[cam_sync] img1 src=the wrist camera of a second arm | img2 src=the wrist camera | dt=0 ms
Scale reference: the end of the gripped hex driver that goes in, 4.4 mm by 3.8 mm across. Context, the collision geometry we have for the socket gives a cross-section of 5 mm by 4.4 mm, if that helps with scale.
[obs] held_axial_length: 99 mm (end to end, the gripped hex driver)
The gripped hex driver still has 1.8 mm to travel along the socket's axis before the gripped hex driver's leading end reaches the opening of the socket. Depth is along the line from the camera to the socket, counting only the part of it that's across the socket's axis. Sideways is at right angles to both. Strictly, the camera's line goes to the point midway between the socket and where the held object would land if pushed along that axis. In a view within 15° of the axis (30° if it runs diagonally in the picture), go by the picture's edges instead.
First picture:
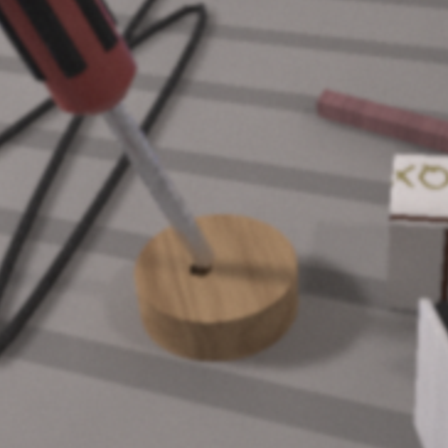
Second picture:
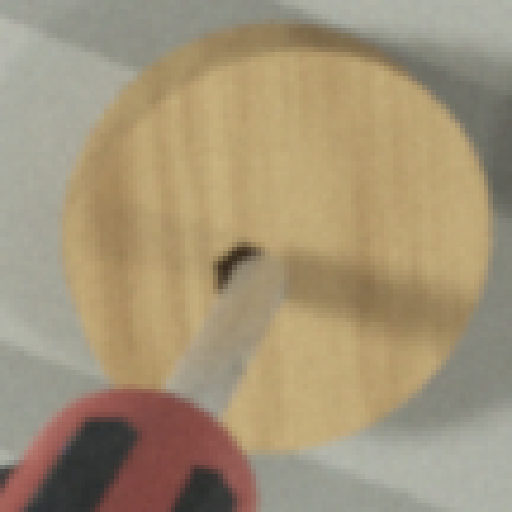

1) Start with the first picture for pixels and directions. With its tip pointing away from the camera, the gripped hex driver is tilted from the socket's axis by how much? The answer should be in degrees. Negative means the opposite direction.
1
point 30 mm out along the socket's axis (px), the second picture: x=322, y=408
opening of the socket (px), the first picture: x=200, y=268
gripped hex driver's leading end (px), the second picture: x=263, y=278
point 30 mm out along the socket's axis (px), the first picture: x=186, y=137
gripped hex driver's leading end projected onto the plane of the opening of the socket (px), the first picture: x=207, y=267
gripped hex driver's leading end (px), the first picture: x=206, y=260
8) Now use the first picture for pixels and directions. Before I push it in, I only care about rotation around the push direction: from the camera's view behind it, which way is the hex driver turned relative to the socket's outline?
Clockwise
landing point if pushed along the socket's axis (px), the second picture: x=259, y=271
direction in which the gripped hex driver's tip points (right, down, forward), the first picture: [0.41, 0.73, 0.55]
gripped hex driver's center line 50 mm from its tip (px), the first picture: x=77, y=53
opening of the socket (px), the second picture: x=243, y=273
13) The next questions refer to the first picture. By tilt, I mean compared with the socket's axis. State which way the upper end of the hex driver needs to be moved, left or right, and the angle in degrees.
Right, 20 degrees
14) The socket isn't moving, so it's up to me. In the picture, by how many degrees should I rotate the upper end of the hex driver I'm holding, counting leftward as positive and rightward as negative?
-20°
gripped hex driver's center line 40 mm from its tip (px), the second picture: x=149, y=480
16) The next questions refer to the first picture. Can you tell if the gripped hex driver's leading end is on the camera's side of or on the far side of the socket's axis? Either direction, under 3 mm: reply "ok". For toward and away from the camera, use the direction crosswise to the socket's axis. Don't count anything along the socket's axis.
ok
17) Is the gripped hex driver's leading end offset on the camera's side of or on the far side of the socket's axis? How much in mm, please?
0 mm
